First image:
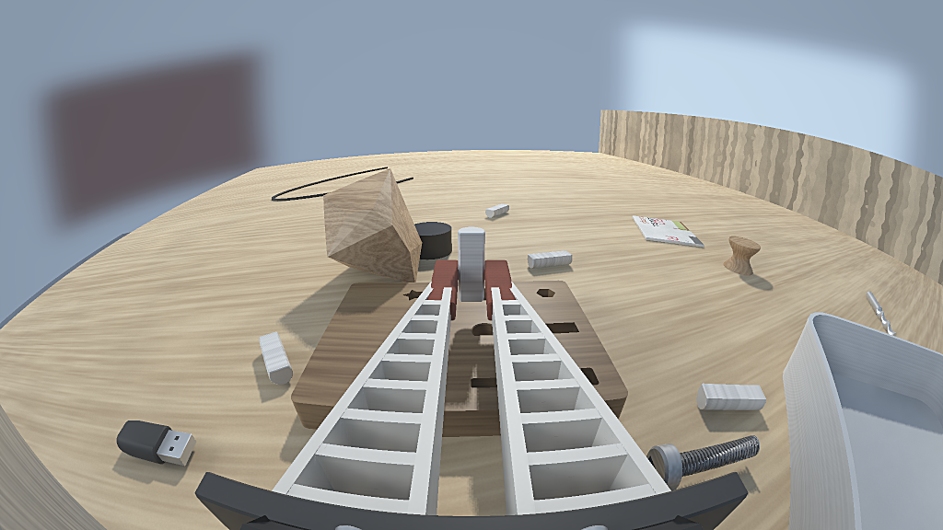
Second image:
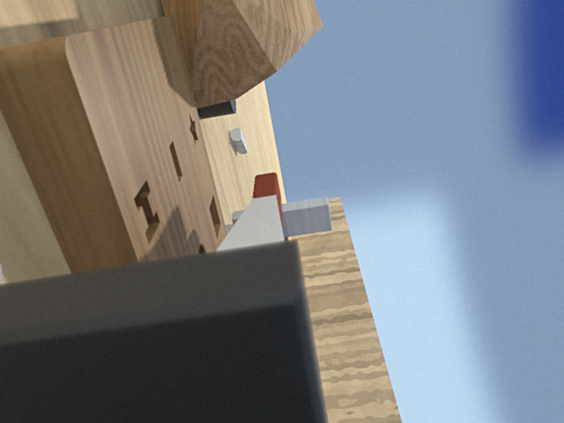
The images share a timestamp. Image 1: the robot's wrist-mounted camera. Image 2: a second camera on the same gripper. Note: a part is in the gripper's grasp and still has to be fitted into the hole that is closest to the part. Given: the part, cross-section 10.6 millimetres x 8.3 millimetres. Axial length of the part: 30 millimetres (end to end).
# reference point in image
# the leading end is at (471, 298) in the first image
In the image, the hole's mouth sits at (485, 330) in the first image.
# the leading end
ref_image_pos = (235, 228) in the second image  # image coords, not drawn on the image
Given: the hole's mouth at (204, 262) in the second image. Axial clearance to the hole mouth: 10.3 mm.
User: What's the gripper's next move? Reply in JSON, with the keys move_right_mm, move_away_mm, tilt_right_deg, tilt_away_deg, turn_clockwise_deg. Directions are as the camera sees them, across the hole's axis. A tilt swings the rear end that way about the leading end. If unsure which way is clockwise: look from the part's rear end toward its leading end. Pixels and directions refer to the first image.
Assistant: {"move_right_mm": 5.9, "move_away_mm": -8.7, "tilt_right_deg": 0, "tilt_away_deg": 0, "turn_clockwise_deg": -2}
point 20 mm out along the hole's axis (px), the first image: (486, 287)
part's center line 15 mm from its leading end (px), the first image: (471, 265)
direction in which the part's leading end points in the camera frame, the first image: [0.00, 0.92, 0.40]
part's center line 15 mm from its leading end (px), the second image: (282, 220)
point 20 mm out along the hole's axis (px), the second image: (268, 252)
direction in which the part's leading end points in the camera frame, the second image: [-0.99, 0.16, 0.07]
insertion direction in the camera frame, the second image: [-0.99, 0.15, 0.07]
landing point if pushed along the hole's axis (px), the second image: (203, 233)
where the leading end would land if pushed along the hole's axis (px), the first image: (471, 319)
